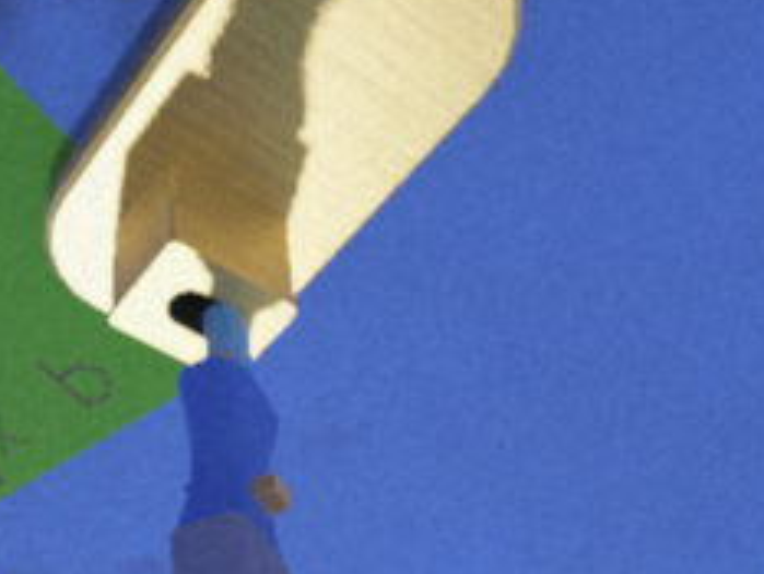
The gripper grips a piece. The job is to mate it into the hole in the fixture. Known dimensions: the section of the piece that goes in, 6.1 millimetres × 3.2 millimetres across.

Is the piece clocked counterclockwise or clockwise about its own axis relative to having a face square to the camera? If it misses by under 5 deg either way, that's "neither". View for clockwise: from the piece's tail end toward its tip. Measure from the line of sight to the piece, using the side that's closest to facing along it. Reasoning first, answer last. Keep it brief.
Across its tip, its midline runs from (212, 331) to (243, 320)
Square to the camera, that would run from (211, 326) to (244, 326)
So it's rolled about 25° counterclockwise
Answer: counterclockwise
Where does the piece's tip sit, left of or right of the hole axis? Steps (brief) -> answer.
Tip at (227, 326), hole at (203, 315)
Gap along the axis ≈ 0.2 mm
Pushed straight in, it lands at (227, 324)
Its miss has a component of 24.3 px right
Scale that way ≈ 10.47 px/mm
Offset = 24.3 / 10.47 = 2.3 mm
Answer: right
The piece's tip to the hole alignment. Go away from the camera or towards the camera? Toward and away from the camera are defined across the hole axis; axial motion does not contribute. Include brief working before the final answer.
Tip at (227, 326), hole at (203, 315)
Gap along the axis ≈ 0.2 mm
Pushed straight in, it lands at (227, 324)
Its miss has a component of 9.6 px away from the camera
Scale that way ≈ 8.07 px/mm
Offset = 9.6 / 8.07 = 1.2 mm
Answer: towards
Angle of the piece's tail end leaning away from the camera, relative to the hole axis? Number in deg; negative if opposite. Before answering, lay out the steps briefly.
Tip at (227, 326)
20 mm back along its center line: (230, 484)
If it were straight, that would be at (235, 483)
The difference has a component of 0.7 px away from the camera
At about 7.67 px/mm, that's 0.7 / 7.67 = 0.1 mm
Its tail end leans asin(0.1 / 20) = 0° that way
Answer: 0
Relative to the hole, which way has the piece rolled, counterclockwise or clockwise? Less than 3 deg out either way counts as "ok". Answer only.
clockwise
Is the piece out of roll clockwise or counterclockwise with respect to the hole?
clockwise
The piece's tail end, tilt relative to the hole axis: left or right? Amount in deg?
left, 1 deg
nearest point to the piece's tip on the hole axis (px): (203, 317)
